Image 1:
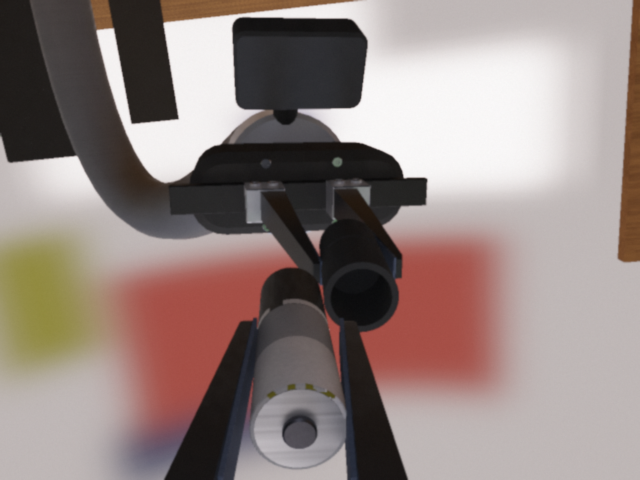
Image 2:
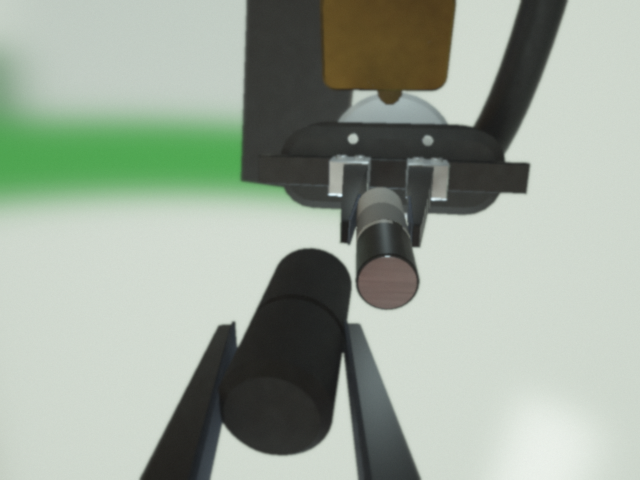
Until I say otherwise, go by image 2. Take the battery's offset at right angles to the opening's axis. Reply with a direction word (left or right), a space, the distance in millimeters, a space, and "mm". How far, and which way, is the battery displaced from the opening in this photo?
right 16.6 mm
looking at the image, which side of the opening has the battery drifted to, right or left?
right
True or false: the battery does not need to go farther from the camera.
False
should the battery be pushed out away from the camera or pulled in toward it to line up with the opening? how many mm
pushed out away from the camera, 3.0 mm
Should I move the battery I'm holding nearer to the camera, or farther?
I should move it farther.
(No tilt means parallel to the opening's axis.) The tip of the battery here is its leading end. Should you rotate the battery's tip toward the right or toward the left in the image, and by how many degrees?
Toward the left, 3°
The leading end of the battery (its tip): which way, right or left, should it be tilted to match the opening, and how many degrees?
Left, 3°
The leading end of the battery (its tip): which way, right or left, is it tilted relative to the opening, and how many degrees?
Right, 3°
